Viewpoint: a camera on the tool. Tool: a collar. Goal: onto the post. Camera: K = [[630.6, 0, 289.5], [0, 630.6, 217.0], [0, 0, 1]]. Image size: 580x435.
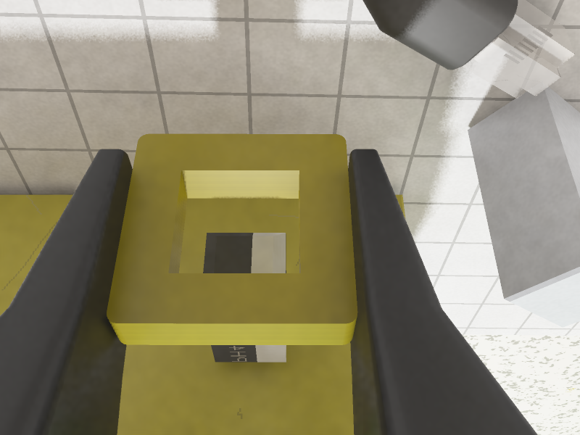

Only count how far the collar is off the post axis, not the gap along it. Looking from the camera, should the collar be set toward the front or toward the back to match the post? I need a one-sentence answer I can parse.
It should be set toward the back.
